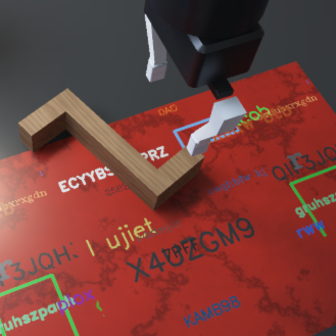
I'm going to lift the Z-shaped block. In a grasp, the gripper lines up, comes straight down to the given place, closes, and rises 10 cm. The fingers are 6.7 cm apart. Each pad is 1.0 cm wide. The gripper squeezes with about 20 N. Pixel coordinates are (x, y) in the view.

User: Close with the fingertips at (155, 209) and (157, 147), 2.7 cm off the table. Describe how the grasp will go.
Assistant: It's held firmly, and lifts cleanly.
